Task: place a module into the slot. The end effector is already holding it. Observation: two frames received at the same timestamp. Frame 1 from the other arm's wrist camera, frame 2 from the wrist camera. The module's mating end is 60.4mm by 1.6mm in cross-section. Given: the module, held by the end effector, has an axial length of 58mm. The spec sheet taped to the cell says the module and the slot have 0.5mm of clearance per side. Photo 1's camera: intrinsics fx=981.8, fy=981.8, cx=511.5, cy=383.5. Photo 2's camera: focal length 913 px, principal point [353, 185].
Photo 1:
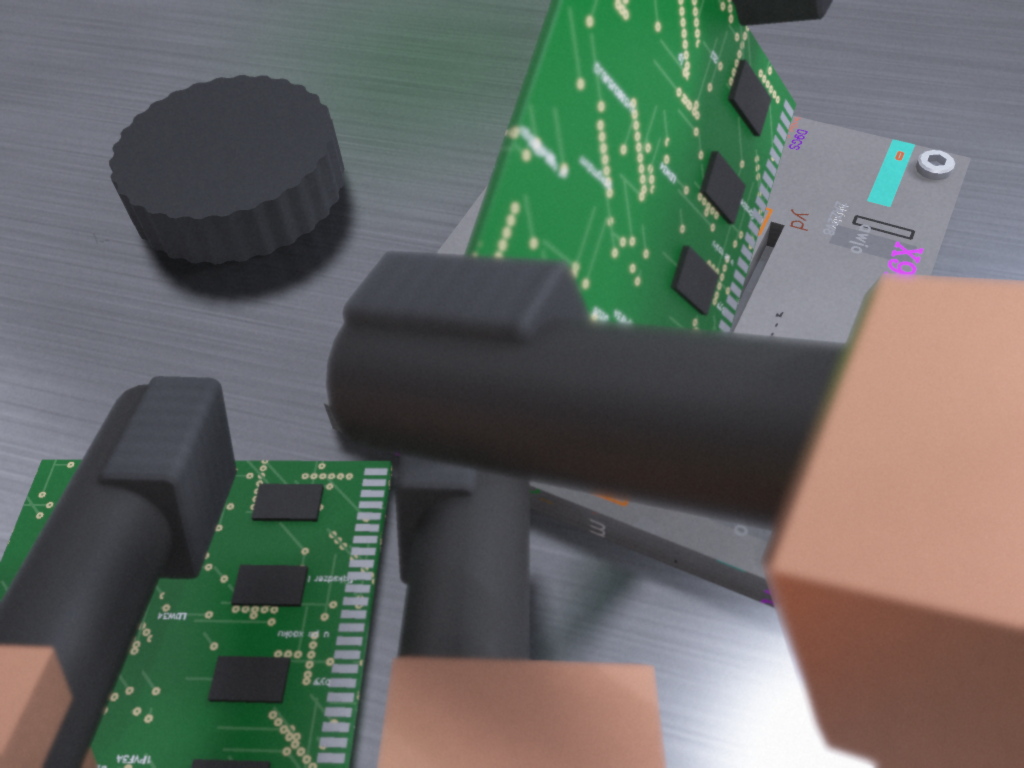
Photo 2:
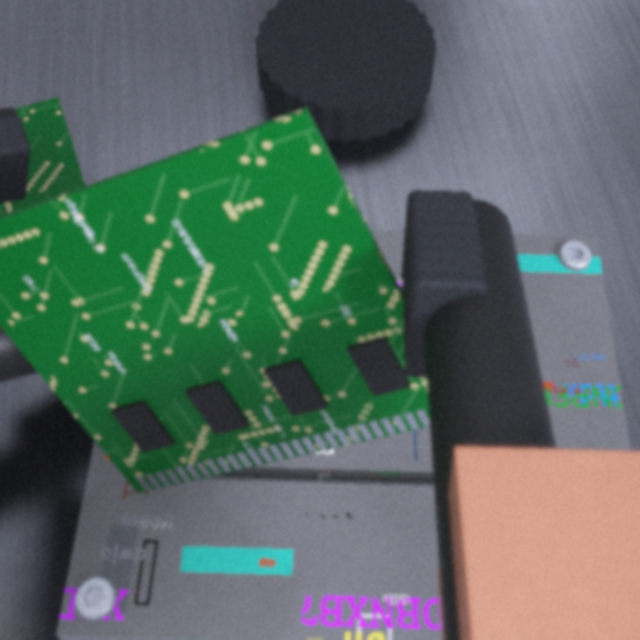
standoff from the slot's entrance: 14.6 mm
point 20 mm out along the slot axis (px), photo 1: [733, 255]
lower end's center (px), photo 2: [292, 455]
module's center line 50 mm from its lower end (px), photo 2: [137, 224]
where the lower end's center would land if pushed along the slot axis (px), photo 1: [728, 346]
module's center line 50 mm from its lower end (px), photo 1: [570, 109]
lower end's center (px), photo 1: [739, 284]
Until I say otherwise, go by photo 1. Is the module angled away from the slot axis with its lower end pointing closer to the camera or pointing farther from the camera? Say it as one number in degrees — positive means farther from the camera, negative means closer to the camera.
22
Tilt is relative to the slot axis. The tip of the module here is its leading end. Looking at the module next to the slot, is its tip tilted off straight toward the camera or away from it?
Its tip is tilted off away from the camera.
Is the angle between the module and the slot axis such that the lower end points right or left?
right
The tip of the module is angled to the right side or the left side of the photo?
It is angled to the right side.
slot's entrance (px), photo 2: [295, 475]
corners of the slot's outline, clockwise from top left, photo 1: [770, 221], [784, 225], [656, 492], [640, 486]
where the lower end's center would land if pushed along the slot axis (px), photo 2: [295, 483]
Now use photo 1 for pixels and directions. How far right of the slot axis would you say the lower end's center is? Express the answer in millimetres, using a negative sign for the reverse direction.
1.5
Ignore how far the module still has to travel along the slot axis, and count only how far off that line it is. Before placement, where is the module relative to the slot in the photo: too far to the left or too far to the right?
It's too far to the right.
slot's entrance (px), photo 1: [719, 343]
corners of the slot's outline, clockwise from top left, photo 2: [126, 463], [465, 473], [465, 487], [124, 477]
